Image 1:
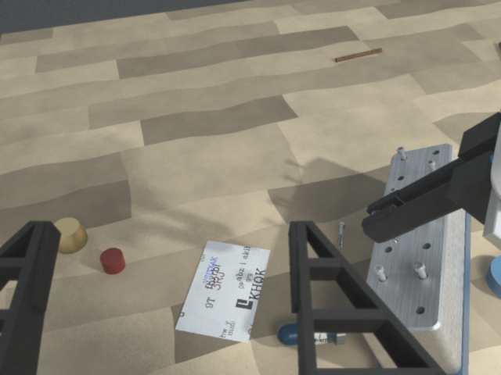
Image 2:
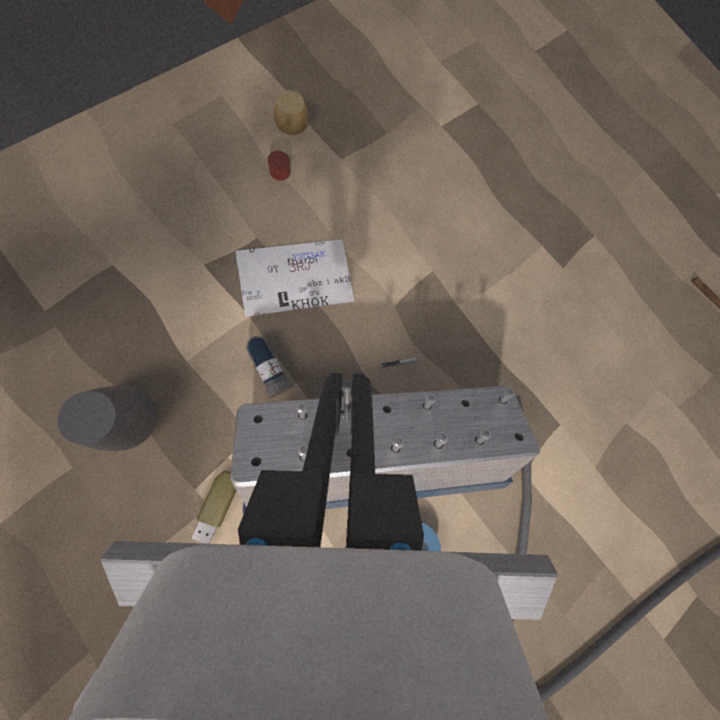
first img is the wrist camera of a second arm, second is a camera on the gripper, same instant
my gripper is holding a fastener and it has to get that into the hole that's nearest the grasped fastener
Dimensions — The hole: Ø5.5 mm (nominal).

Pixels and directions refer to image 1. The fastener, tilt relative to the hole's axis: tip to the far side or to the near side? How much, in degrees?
Unclear from this view: probably between 28 deg to the near side and 25 deg to the far side. I'd look again from closer, or from another side.
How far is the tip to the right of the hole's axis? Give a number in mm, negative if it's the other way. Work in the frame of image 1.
7.5
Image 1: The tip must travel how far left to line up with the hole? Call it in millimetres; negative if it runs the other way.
7.5
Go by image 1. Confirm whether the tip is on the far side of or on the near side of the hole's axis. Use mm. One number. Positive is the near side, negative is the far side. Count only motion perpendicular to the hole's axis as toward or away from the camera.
4.1
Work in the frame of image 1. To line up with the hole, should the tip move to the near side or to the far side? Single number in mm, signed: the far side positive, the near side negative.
4.1
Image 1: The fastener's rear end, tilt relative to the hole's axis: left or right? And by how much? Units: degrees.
Unclear from this view: somewhere between 18 deg left and 35 deg right. A closer look or another angle would help.
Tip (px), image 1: (396, 241)
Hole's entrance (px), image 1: (388, 249)
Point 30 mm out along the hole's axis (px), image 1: (373, 218)
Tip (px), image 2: (347, 418)
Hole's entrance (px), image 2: (345, 412)
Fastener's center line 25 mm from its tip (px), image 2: (347, 388)
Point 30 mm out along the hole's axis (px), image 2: (349, 384)
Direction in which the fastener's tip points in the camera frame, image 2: [-0.02, 0.74, 0.67]
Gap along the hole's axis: 7.8 mm
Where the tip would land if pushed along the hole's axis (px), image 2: (346, 425)
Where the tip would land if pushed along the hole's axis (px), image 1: (400, 249)
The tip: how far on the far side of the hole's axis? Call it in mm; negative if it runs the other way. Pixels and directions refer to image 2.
-8.4
